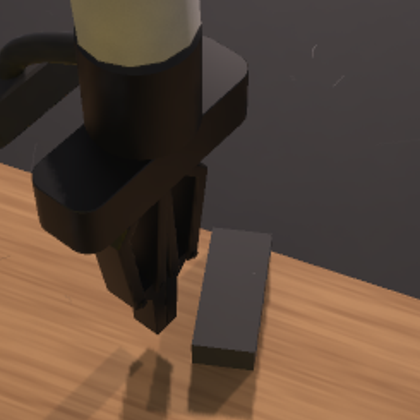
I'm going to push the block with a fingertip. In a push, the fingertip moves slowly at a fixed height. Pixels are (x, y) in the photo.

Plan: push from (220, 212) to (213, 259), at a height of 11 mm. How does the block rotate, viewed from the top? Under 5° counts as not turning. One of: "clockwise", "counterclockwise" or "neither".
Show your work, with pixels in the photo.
In the photo, it goes mostly down.
The center of mass is at (232, 297).
The push's line passes left of the center of mass.
Pushing down, left of the center of mass, turns it counterclockwise.
Answer: counterclockwise
